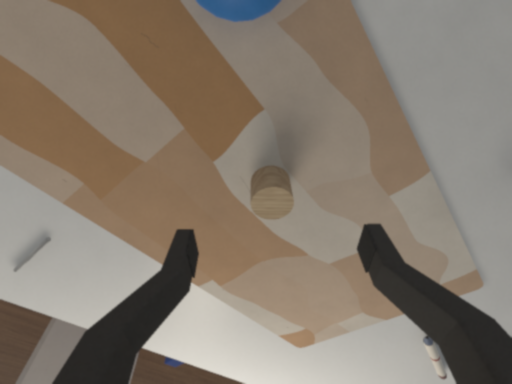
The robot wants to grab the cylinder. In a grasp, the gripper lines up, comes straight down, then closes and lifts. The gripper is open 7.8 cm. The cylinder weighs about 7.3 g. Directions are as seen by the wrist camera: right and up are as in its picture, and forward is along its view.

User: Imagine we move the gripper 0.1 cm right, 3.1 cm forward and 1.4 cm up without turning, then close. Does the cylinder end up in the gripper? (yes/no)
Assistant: no

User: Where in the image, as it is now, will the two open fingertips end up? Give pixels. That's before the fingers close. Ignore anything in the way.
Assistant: (209, 208) and (342, 204)

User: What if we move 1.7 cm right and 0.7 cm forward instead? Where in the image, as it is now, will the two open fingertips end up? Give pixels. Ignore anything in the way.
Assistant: (233, 238) and (388, 234)

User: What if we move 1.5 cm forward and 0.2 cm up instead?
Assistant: (202, 232) and (349, 228)

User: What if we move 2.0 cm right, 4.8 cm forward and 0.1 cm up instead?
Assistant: (242, 227) and (363, 223)
